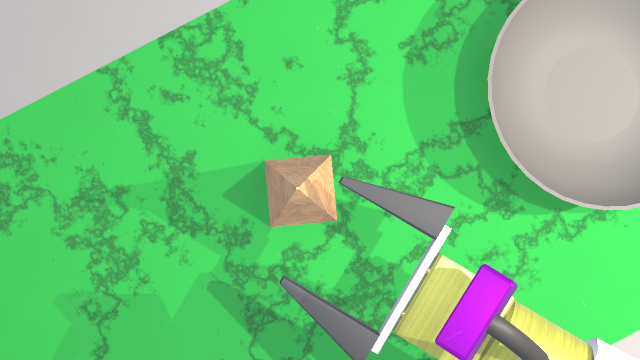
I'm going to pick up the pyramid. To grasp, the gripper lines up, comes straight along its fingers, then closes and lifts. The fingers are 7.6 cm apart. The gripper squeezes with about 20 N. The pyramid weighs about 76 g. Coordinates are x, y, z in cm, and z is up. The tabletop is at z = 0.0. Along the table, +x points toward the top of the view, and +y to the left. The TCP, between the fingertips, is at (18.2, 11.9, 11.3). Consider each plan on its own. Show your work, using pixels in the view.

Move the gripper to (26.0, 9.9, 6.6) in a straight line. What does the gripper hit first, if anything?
Path of the gripper's tip: (310, 229) to (338, 124)
Height above the table: 11.3 cm to 6.6 cm
After 6.2 cm, a finger hits the pyramid at (303, 202).
Answer: The pyramid

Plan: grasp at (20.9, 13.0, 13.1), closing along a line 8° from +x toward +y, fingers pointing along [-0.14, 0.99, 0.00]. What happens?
Open fingertips: (287, 135) and (303, 245)
Their height above the table: 13.1 cm
Way in: clear.
Between the pads: nothing. They close 0.2 cm to the side of it.
Answer: The fingers miss it, and close on air.
